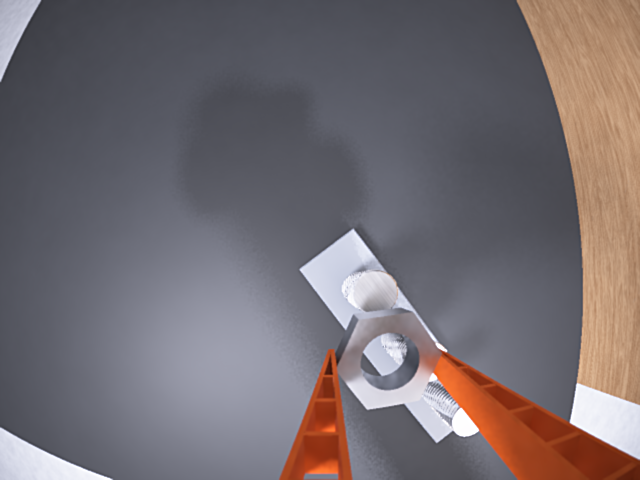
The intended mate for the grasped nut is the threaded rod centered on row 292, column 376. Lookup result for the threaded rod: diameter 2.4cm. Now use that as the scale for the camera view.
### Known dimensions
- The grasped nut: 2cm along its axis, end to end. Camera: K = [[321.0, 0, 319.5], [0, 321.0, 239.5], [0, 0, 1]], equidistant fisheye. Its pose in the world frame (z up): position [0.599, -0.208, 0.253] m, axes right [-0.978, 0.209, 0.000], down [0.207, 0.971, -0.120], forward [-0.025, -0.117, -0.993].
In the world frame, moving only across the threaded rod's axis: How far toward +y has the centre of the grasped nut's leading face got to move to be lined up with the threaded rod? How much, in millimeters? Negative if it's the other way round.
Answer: -26.0

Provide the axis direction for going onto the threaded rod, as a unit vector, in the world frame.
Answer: [0.00, 0.00, -1.00]

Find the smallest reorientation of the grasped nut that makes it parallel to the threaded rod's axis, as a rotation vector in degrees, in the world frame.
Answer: [0, 0, 0]

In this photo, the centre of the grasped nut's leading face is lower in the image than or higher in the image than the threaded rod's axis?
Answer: Lower

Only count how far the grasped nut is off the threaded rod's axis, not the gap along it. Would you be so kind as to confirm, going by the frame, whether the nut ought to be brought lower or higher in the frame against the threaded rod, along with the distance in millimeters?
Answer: Higher, 26.6 mm

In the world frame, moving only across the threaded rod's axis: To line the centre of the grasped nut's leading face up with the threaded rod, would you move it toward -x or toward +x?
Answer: -x
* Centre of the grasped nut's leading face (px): [381, 351]
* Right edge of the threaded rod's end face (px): [397, 292]
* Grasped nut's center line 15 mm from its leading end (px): [387, 359]
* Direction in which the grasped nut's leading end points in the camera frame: [-0.01, 0.12, 0.99]
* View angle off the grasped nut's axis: 17°
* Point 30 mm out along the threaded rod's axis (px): [388, 296]

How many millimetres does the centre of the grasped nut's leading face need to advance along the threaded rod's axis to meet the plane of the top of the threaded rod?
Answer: Hard to tell from nearly end-on: about 9 to 26 mm. A look from the side would help.
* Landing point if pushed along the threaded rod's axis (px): [375, 344]
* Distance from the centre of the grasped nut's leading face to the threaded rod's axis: 26.6 mm
